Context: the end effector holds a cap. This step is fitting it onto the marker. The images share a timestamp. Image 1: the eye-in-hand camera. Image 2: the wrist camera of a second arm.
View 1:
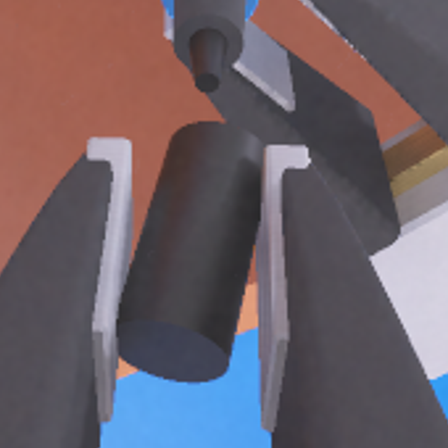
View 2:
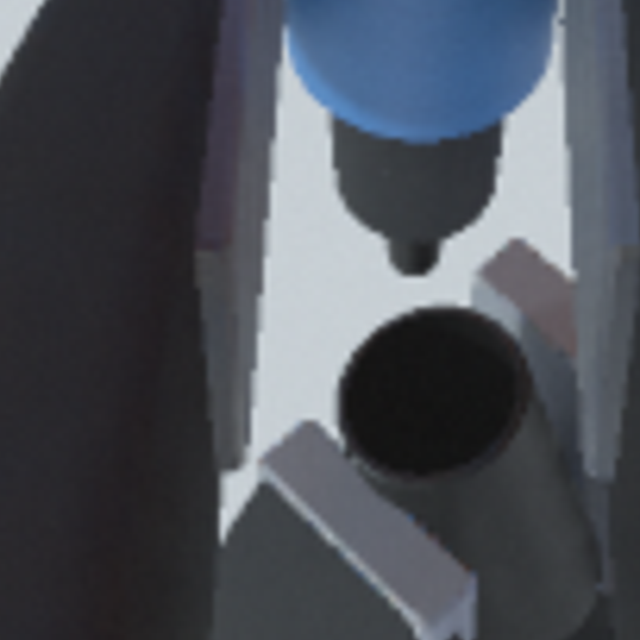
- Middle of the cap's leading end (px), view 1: (220, 155)
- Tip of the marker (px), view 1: (207, 83)
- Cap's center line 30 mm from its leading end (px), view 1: (174, 328)
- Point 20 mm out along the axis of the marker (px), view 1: (204, 167)
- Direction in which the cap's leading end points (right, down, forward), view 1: [0.23, -0.75, 0.62]
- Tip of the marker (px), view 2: (413, 255)
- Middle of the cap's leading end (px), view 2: (430, 392)
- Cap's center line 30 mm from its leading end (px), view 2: (507, 552)
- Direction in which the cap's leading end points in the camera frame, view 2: [-0.23, -0.66, -0.71]
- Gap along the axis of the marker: 12 mm
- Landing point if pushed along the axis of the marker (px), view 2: (434, 312)
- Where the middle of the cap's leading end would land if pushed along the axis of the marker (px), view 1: (220, 106)
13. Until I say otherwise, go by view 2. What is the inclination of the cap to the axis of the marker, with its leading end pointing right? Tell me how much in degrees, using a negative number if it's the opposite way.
-14
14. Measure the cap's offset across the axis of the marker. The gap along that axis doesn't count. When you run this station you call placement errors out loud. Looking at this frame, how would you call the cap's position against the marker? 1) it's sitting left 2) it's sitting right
2
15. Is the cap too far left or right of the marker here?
right
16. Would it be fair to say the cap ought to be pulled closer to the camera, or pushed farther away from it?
pushed
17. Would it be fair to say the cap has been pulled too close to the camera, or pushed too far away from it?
pulled
